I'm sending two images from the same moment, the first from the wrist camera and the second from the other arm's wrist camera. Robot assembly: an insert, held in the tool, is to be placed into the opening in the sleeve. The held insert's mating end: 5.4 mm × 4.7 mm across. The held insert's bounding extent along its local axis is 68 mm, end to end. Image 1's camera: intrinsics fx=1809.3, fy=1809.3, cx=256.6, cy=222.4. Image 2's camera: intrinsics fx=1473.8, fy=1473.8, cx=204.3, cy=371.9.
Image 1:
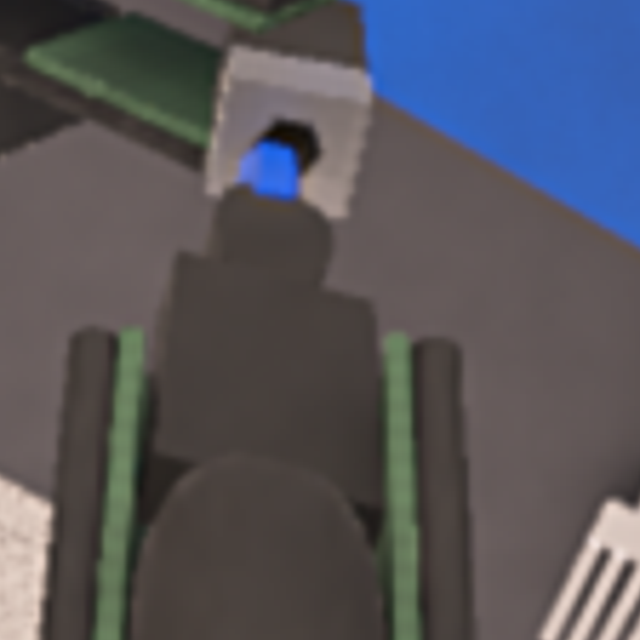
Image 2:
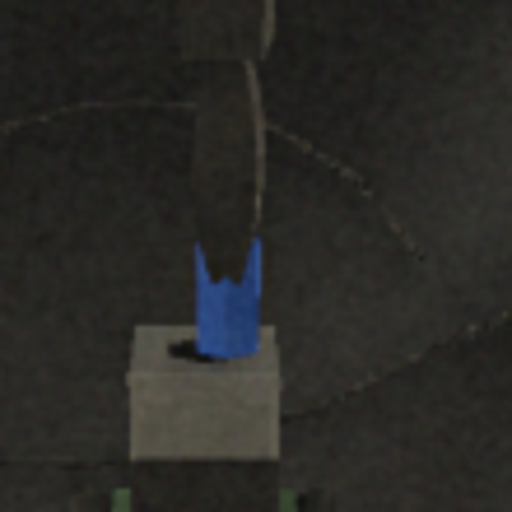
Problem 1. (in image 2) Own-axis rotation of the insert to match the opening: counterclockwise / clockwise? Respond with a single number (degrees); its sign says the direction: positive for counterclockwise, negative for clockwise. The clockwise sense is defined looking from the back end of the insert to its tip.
5
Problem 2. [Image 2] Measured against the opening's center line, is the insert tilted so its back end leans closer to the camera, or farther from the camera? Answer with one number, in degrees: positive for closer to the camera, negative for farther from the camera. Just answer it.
0
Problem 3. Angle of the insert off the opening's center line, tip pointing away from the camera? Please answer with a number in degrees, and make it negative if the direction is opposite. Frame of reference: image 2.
0
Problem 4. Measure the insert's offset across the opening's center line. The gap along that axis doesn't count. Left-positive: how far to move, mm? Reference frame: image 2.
2 mm
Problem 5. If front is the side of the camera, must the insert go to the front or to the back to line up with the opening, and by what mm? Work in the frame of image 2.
To the back, 1 mm.
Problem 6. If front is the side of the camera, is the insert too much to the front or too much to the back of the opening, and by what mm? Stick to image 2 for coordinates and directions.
Too much to the front, 1 mm.
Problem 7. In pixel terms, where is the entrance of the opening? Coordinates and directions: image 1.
[287, 149]
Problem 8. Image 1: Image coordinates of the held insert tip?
[269, 168]
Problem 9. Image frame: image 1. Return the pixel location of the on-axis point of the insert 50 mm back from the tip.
[260, 524]
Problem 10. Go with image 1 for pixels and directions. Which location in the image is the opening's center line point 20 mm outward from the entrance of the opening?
[286, 263]
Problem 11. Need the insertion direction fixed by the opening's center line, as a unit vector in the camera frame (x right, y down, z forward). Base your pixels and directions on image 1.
[0.02, -0.48, 0.88]
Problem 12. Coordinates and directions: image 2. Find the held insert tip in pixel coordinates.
[228, 347]
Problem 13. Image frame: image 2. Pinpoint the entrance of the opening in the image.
[204, 349]
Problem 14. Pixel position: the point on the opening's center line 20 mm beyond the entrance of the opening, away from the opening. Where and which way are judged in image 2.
[204, 97]
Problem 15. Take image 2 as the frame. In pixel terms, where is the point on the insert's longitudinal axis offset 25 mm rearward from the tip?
[230, 24]
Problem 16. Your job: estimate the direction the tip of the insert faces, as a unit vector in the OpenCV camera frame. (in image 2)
[0.00, 0.94, 0.34]
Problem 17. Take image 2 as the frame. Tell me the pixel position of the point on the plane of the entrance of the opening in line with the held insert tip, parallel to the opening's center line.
[228, 354]
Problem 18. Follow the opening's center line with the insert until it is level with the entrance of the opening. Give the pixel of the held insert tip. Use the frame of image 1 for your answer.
[269, 165]
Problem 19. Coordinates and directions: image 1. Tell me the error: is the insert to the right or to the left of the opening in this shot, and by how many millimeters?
To the left, 2 millimeters
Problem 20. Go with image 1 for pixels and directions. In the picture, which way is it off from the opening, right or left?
left
